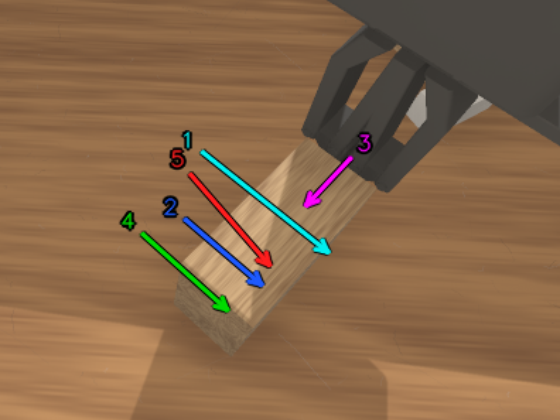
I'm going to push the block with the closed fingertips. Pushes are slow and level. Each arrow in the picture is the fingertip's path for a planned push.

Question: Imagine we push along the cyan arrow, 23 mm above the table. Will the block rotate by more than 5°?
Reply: Yes
